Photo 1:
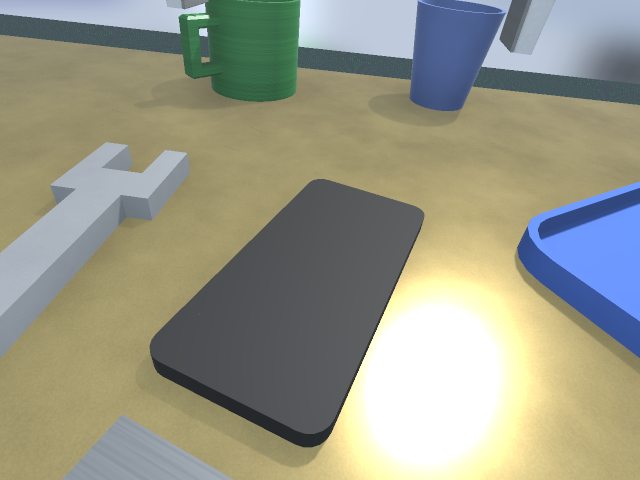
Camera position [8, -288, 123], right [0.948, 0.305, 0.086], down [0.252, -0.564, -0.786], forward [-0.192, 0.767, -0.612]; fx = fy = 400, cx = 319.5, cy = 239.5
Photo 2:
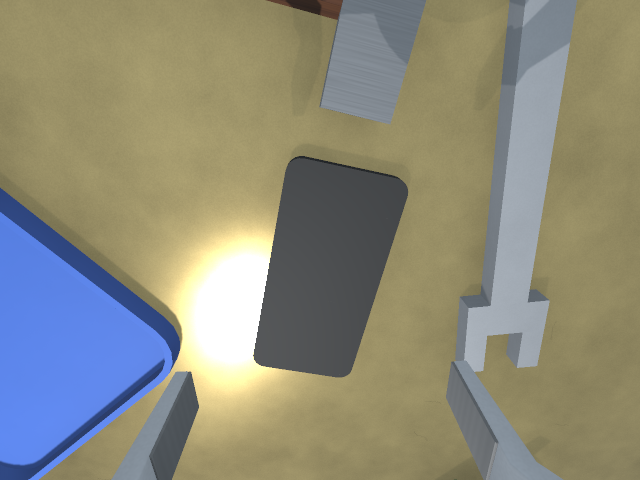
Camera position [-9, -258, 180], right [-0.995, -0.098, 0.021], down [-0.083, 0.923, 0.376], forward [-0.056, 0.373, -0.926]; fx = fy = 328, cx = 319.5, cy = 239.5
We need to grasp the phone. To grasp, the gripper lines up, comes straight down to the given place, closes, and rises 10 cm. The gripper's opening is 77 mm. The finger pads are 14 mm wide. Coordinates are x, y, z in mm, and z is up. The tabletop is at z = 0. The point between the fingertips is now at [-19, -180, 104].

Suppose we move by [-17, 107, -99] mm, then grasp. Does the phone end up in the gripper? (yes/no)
no

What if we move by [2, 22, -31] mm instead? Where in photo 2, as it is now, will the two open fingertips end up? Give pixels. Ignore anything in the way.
[217, 370] and [402, 363]

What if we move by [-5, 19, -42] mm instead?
[240, 346] and [413, 340]

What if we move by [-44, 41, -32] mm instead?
[324, 407] and [495, 400]

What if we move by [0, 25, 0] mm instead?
[198, 446] and [429, 437]

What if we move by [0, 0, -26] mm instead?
[218, 334] and [422, 327]

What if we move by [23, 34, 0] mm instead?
[130, 461] and [357, 452]

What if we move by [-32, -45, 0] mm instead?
[313, 264] and [609, 254]

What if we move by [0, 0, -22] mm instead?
[215, 341] and [425, 333]
